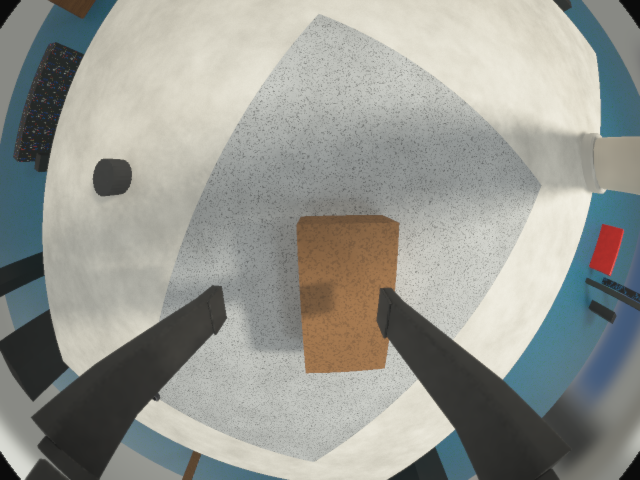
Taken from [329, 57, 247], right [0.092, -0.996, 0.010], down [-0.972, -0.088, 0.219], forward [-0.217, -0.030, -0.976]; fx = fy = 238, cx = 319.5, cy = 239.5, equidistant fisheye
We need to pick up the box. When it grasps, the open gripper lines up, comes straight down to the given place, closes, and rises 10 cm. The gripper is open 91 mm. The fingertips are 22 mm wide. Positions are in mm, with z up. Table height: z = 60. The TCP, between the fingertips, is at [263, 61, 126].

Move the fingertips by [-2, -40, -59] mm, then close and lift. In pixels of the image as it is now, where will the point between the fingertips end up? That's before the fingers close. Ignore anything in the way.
[353, 276]

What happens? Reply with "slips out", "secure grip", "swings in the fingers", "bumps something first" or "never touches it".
secure grip
